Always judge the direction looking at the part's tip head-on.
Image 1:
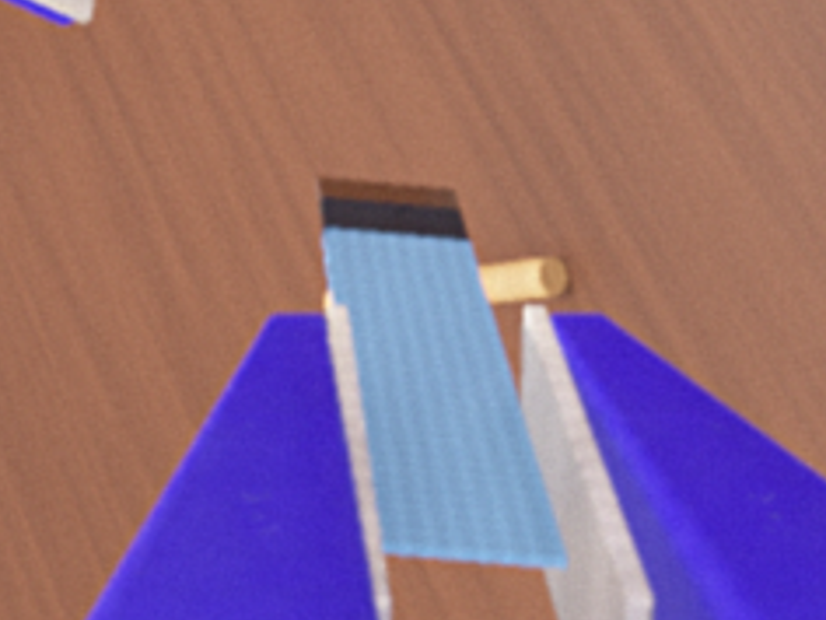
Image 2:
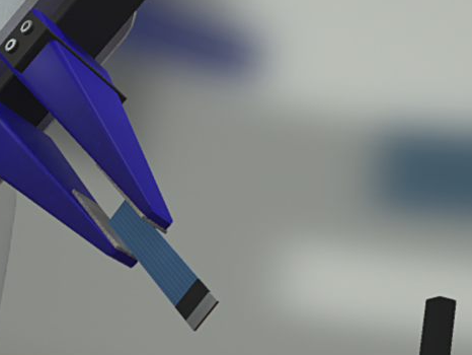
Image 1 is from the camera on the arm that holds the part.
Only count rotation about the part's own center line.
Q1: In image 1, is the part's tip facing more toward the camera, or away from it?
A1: away
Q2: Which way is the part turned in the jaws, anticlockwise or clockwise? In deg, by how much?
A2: 6 deg anticlockwise
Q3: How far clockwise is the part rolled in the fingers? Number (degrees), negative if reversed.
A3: -6
